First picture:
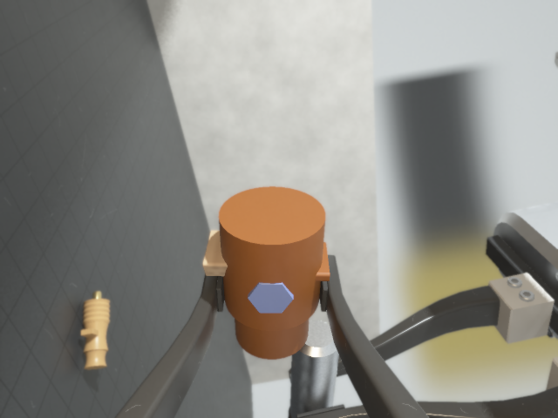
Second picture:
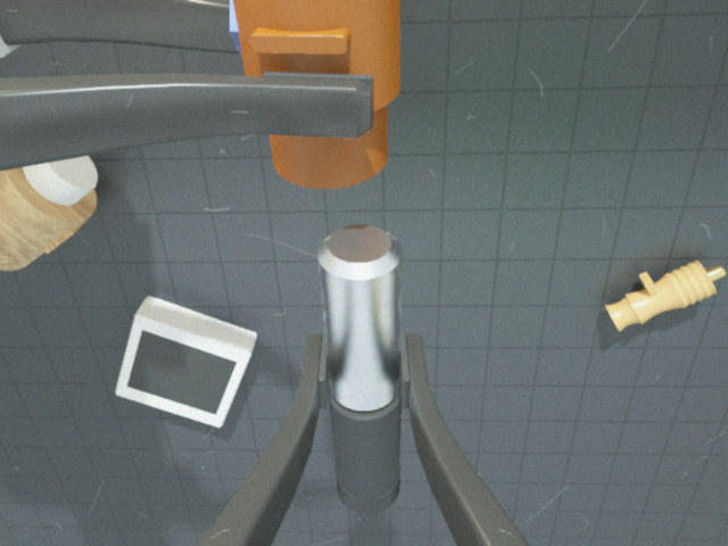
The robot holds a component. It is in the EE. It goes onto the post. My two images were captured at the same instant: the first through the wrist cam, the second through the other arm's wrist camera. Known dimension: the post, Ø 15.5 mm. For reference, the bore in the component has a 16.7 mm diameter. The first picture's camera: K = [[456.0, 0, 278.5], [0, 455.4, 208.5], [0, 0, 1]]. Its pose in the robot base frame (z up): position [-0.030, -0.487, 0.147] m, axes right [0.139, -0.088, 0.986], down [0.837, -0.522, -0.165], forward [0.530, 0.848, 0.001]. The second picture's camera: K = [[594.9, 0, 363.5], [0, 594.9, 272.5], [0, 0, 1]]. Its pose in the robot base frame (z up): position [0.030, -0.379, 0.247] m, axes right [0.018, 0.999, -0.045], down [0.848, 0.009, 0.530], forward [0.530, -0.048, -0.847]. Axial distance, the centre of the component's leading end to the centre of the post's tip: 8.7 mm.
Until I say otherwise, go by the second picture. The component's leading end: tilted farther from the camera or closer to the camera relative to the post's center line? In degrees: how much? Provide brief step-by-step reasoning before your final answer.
If it were straight, the component would be seen about 60° from end-on
It's seen about 61° from end-on
Its back end leans 61 - 60 = 1° farther from the camera, so its leading end points closer to the camera
Final answer: Closer, 1 deg

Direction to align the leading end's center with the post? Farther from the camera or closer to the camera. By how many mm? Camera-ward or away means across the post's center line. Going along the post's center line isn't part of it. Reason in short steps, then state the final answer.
The second picture: leading end at (331,159), post at (359,243)
The first picture: leading end at (271,330), post at (316,333)
Let g be the gap along the axis, d the offset away from the second picture's camera, and s the offset to the right in the second picture
s ≈ -4.4 mm
In the second picture it looks 16.2 mm out along the axis: 0.79 g + 0.61 d + 0.02 s = 16.2
In the first picture it looks -13.2 mm across the axis (right is positive): -0.95 d - 0.31 s = -13.2
Solving: g = 8.8 mm, d = 15.3 mm
Final answer: Closer, 15.3 mm

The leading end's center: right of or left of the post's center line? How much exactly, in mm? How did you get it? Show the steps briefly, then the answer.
Leading end at (331,159), post at (359,243)
Gap along the axis ≈ 8.7 mm
Pushed straight on, it lands at (333,197)
Its miss has a component of 23.3 px left
Scale that way ≈ 5.25 px/mm
Offset = 23.3 / 5.25 = 4.4 mm
Final answer: Left, 4.4 mm

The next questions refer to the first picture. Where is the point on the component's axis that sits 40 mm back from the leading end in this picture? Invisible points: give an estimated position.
(272,218)

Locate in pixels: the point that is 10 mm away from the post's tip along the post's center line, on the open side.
(318,310)

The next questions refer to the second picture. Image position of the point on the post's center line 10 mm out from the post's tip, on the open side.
(357,196)

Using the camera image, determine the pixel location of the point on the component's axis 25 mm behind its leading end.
(319,23)

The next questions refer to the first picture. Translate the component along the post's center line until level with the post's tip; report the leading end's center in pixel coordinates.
(271,350)
